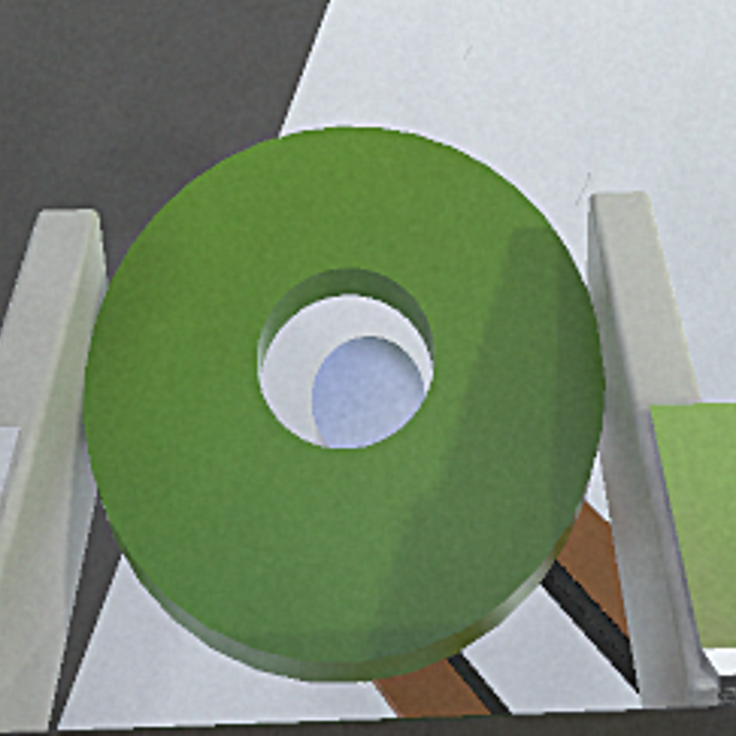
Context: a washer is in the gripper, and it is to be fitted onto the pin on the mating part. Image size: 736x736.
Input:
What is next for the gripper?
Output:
Swing the washer's tail end 9 degrees down in the image, pivoting on its leading end. Move the washer 1.9 mm right. Then push it straight on.
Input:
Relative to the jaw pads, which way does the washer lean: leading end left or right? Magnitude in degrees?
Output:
2 degrees left
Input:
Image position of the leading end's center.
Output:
(346, 380)
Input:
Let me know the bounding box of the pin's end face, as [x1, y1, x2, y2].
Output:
[311, 336, 424, 460]
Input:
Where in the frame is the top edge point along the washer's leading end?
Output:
(354, 154)
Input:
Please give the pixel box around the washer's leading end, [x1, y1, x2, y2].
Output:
[91, 155, 599, 682]
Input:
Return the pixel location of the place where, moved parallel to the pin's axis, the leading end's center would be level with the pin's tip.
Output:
(349, 402)
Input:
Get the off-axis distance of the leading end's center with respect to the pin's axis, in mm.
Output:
1.9
